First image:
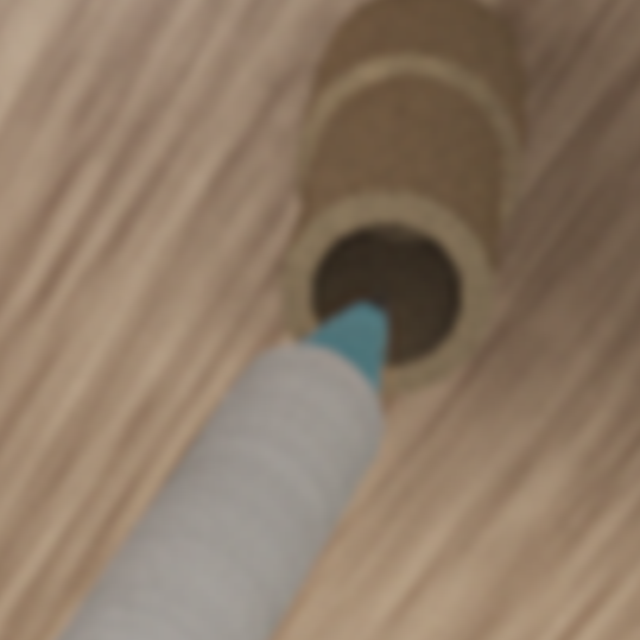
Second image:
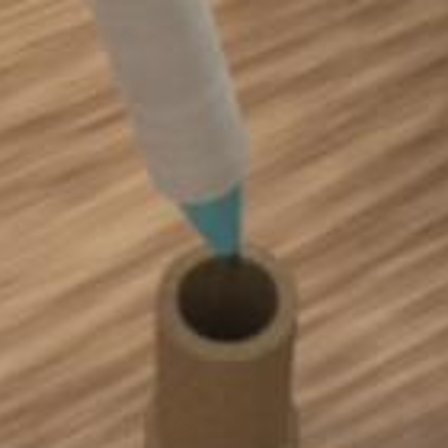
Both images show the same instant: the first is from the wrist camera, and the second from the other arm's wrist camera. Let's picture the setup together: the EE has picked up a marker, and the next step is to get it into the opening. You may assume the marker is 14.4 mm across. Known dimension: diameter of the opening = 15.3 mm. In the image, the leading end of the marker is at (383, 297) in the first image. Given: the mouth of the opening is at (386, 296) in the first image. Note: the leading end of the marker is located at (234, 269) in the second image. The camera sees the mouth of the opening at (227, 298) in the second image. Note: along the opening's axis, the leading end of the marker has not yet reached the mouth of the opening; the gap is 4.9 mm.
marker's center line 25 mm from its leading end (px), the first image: (304, 421)
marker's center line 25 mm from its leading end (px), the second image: (198, 159)
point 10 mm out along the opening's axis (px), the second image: (229, 258)
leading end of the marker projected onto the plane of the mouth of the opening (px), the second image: (233, 288)
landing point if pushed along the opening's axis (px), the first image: (386, 278)
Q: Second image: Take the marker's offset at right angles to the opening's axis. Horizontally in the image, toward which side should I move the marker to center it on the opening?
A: The left.
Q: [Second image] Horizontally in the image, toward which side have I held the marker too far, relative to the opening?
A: The right.
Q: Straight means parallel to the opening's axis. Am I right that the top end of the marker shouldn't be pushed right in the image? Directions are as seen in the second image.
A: No
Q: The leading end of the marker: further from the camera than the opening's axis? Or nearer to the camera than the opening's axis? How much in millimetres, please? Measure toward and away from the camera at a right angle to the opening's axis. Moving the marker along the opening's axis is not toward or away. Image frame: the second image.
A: 2 mm further
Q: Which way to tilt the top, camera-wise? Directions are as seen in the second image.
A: Toward the camera.
